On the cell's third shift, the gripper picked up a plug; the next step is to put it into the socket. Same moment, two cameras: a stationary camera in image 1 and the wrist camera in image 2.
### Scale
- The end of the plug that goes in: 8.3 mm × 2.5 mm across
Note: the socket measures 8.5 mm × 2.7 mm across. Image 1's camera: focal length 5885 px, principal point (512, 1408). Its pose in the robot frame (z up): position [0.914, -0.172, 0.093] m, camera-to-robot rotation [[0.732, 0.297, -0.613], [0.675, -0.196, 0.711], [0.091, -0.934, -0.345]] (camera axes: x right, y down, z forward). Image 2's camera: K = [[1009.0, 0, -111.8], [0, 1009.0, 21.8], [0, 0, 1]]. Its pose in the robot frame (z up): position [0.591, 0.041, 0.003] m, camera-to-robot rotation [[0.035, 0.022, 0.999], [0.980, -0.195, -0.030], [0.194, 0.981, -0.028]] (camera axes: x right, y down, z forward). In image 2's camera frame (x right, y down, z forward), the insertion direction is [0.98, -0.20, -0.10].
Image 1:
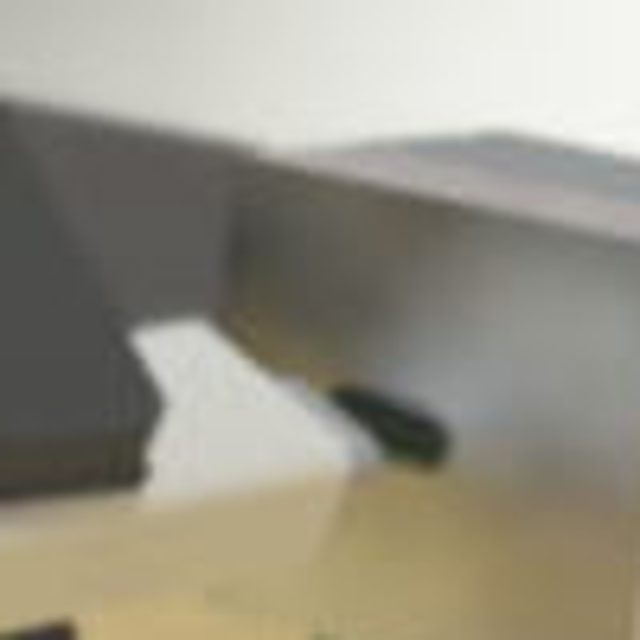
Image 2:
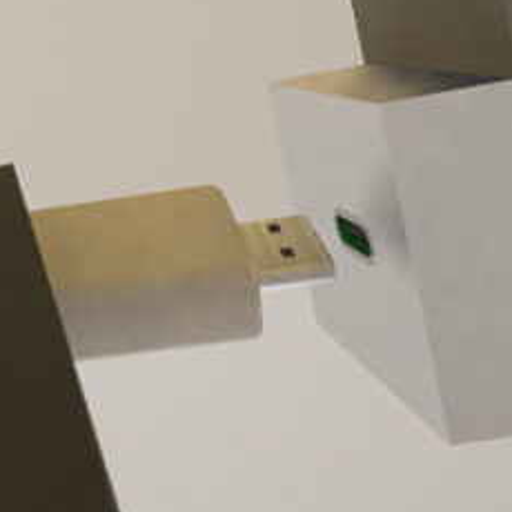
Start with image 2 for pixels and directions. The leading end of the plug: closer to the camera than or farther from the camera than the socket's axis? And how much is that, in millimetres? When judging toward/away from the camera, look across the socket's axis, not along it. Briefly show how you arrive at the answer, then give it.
Image 2: tip at (319, 246), socket at (353, 235)
Image 1: tip at (331, 428), socket at (387, 429)
Let g be the gap along the axis, d the offset away from image 2's camera, and s the offset downward in image 2
s ≈ 0.4 mm
In image 2 it looks 3.0 mm out along the axis: 0.96 g + 0.27 d = 3.0
In image 1 it looks 3.2 mm out along the axis: 0.64 g - 0.76 d - 0.03 s = 3.2
Solving: g = 3.5 mm, d = -1.3 mm
Final answer: closer, 1.3 mm
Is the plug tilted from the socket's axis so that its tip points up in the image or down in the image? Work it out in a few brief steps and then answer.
Tip at (319, 246)
20 mm back along its center line: (95, 277)
If it were straight, that would be at (96, 284)
The difference has a component of 7.3 px up in the image
At about 11.37 px/mm, that's 7.3 / 11.37 = 0.6 mm
Its rear end leans asin(0.6 / 20) = 2° that way, so its tip points down in the image
Final answer: down
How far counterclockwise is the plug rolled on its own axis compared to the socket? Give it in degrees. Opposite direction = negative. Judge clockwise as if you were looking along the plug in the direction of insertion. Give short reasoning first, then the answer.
Across its tip, its midline runs from (318, 234) to (320, 258)
Matched to the socket, that would run from (317, 232) to (321, 260)
So it's rolled about 23° clockwise
Final answer: -23
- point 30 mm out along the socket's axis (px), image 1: (31, 480)
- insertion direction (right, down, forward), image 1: [0.62, -0.22, 0.75]
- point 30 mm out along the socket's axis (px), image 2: (25, 291)
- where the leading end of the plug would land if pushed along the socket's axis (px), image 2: (359, 239)
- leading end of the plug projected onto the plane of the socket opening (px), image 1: (370, 423)
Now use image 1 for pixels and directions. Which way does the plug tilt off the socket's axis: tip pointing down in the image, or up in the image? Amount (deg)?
up, 2°
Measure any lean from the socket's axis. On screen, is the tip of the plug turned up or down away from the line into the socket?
up
